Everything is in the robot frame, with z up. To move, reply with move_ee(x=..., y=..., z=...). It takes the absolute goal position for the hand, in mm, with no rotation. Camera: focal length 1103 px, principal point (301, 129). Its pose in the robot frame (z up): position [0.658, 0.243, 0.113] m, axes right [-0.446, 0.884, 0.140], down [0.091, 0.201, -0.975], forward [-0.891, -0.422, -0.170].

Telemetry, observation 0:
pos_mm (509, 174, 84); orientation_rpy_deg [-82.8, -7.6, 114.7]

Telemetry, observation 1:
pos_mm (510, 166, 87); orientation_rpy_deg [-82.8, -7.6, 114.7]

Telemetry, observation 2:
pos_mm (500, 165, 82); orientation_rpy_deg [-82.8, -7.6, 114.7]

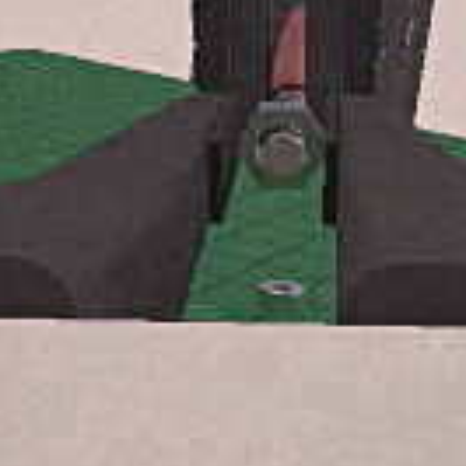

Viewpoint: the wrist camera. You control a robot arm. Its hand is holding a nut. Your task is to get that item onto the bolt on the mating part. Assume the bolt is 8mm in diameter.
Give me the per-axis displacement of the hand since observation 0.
(-9, -9, -2)
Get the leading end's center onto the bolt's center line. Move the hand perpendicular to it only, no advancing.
move_ee(x=499, y=165, z=78)
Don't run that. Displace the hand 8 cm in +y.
move_ee(x=500, y=245, z=82)
